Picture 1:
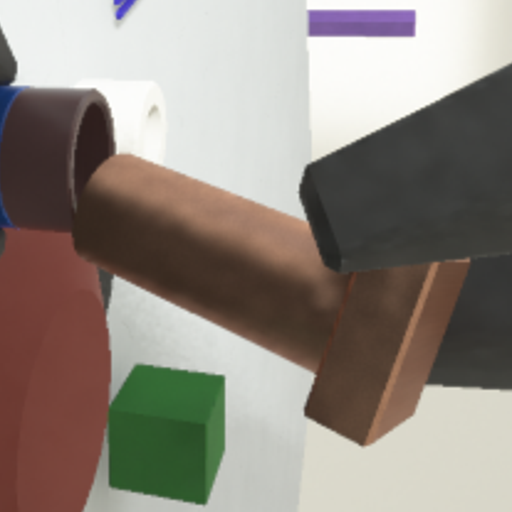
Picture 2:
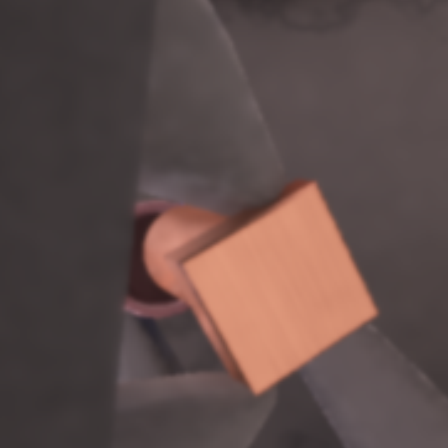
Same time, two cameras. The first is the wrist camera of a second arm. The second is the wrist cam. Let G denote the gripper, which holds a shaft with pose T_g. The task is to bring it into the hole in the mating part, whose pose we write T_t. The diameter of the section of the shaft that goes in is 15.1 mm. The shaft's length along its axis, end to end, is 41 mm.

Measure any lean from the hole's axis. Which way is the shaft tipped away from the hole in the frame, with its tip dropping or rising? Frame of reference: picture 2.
rising
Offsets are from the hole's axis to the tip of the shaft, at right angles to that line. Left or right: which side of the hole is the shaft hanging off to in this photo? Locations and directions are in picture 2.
right
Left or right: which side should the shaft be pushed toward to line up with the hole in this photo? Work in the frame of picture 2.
left
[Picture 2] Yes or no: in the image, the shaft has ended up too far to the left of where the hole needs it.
No
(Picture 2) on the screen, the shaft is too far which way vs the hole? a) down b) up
b
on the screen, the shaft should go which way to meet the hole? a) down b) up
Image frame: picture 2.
a
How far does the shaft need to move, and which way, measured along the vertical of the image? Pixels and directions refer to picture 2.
2 mm toward the bottom
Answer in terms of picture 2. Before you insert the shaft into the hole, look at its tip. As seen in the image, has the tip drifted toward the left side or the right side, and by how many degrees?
The left side, 22 degrees
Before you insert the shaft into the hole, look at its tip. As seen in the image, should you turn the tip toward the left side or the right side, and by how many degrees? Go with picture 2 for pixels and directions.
The right side, 22 degrees
